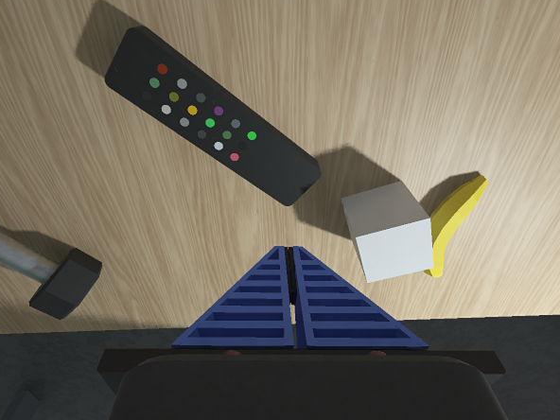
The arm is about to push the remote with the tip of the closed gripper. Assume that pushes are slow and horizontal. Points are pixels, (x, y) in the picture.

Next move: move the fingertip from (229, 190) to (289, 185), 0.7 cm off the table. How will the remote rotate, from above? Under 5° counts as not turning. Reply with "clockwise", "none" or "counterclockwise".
counterclockwise
